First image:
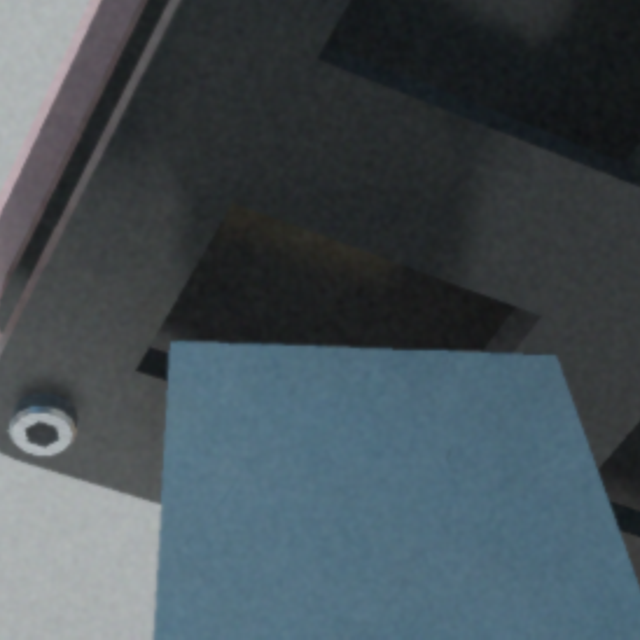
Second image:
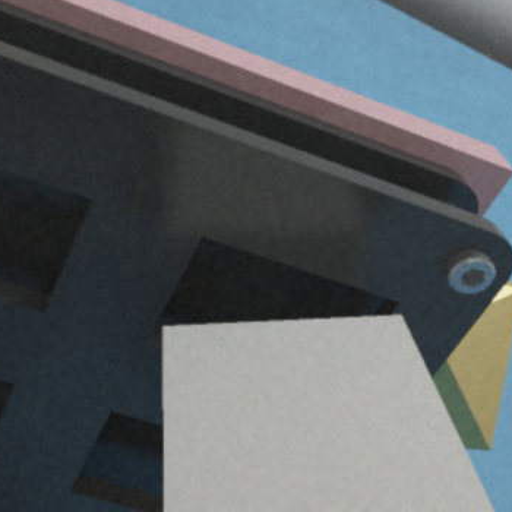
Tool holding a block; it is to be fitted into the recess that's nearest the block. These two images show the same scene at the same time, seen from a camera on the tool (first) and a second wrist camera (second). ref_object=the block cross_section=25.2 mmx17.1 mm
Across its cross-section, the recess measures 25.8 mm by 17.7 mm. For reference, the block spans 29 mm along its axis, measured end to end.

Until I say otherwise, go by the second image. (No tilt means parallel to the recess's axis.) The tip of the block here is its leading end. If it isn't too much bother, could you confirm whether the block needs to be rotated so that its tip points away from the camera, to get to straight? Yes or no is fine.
No

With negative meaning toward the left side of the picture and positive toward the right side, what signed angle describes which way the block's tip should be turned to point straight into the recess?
+2°

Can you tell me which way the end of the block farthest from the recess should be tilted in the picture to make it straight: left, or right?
Left

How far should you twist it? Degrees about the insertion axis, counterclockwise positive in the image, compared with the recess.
-24

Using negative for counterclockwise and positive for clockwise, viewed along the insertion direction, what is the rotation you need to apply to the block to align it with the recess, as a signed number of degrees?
+24°

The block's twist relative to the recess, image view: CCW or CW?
CCW
